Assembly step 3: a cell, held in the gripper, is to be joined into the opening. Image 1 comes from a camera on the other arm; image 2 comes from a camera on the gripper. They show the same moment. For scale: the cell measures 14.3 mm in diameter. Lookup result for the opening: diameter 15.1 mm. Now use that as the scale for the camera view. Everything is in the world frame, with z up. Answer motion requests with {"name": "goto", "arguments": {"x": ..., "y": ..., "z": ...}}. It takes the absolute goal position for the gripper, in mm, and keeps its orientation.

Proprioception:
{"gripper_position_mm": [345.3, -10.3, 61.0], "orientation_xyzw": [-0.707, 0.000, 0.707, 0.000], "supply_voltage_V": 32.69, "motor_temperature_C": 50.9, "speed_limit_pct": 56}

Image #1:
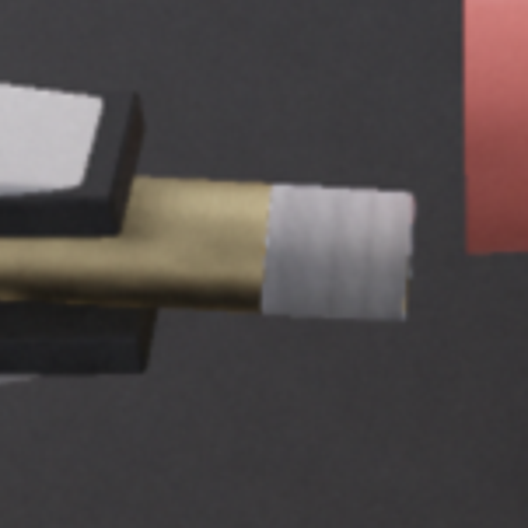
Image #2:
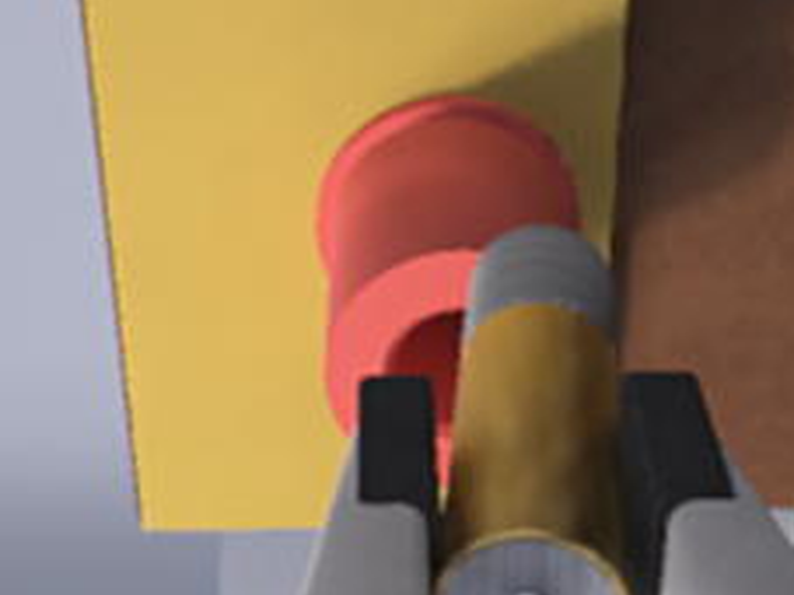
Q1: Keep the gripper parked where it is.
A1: {"name": "goto", "arguments": {"x": 345.3, "y": -10.3, "z": 61.0}}
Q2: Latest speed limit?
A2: 56%
